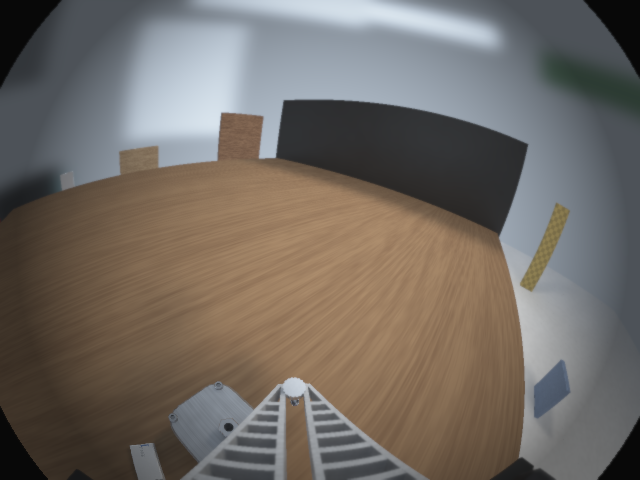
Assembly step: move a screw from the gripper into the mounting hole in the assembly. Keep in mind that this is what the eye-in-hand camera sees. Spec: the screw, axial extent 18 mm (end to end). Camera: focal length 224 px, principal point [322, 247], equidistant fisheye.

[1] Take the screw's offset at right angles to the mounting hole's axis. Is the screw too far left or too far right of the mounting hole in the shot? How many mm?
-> Right, 33.5 mm
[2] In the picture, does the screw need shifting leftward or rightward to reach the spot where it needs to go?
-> It needs shifting leftward.
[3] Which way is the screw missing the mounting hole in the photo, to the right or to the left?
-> It's missing it to the right.
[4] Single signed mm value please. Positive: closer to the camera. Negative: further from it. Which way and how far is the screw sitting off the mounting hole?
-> -6.4
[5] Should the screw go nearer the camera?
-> Yes
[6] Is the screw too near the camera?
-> No
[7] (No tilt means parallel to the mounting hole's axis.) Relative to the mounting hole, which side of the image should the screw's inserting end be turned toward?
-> Left
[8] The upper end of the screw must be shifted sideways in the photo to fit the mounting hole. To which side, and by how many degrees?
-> Right, 4°
